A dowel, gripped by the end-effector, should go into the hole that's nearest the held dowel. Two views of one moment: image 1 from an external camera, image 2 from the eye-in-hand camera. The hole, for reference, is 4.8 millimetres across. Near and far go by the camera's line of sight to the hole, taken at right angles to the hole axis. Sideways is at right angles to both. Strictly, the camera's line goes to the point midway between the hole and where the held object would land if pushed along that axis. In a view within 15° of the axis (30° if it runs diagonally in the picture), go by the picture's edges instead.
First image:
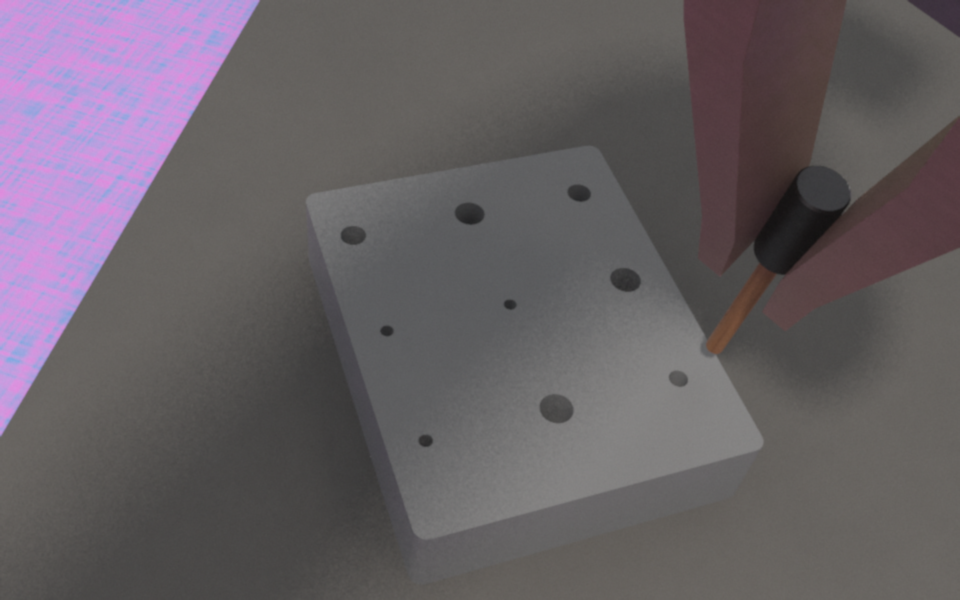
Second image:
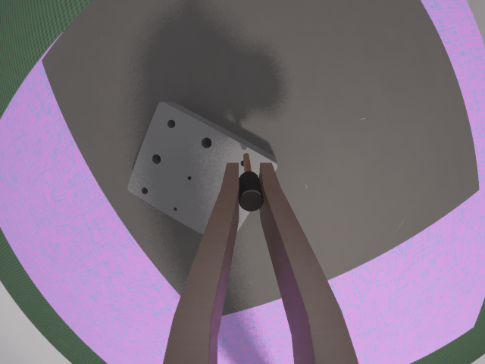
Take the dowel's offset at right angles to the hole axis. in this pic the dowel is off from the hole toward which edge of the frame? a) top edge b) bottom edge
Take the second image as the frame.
a
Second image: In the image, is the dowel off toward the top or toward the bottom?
Top
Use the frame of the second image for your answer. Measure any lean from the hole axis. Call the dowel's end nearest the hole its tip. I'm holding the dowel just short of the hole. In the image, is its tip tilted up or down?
Up
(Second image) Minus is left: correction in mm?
-2.6 mm
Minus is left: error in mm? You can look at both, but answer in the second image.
2.6 mm
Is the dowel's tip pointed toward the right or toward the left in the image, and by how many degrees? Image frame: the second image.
Toward the left, 7°
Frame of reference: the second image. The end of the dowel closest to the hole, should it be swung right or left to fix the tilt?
It should be swung right.
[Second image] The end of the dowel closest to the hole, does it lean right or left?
It leans left.
